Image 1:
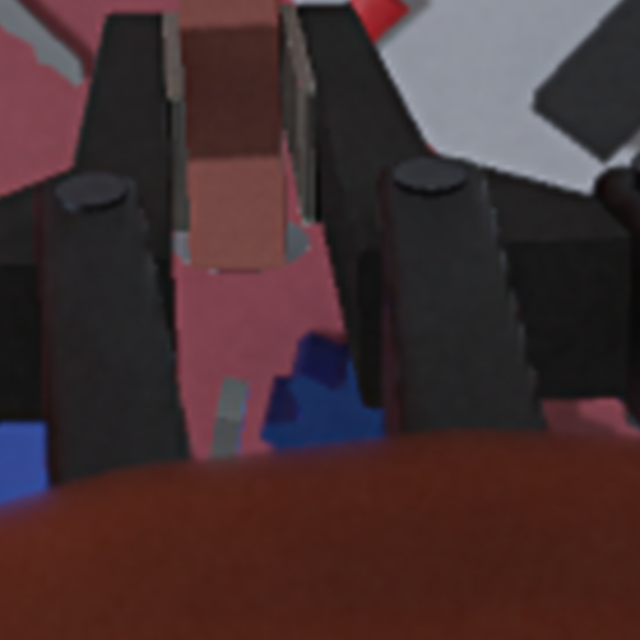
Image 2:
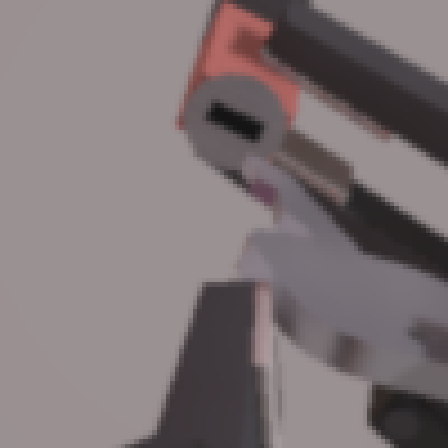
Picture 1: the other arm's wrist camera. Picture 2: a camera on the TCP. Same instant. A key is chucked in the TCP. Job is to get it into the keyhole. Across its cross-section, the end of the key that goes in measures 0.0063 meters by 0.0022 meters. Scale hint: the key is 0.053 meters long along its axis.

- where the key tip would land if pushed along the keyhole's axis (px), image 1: [232, 255]

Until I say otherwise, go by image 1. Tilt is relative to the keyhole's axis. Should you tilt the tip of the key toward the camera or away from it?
toward

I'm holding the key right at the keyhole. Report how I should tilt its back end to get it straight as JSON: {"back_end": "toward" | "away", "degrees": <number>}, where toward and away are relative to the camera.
{"back_end": "away", "degrees": 19}
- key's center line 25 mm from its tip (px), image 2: [328, 252]
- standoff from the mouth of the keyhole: 1.19 cm
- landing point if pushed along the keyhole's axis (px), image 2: [258, 128]
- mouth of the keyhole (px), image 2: [235, 121]
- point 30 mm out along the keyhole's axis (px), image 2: [212, 223]
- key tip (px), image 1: [236, 378]

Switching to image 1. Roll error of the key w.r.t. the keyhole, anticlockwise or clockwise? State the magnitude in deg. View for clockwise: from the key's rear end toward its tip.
3° anticlockwise

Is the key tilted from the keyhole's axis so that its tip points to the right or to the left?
right

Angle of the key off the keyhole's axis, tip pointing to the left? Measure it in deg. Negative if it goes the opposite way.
-11
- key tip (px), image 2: [251, 165]
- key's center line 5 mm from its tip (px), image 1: [228, 434]
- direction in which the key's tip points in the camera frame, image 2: [-0.32, -0.36, 0.88]
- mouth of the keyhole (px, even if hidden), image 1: [240, 241]

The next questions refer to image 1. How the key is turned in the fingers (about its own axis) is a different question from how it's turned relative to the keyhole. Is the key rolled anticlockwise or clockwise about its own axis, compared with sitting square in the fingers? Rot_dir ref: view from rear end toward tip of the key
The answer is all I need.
clockwise
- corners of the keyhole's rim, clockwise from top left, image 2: [213, 98], [267, 124], [256, 144], [203, 119]

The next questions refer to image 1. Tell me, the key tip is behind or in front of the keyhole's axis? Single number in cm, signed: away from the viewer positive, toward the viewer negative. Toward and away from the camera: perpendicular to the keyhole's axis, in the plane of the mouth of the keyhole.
-0.28

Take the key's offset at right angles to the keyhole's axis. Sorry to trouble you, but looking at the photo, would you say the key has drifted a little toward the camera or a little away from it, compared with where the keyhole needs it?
toward

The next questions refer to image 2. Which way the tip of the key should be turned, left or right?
It should be turned to the right.

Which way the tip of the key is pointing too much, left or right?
It points too much to the left.
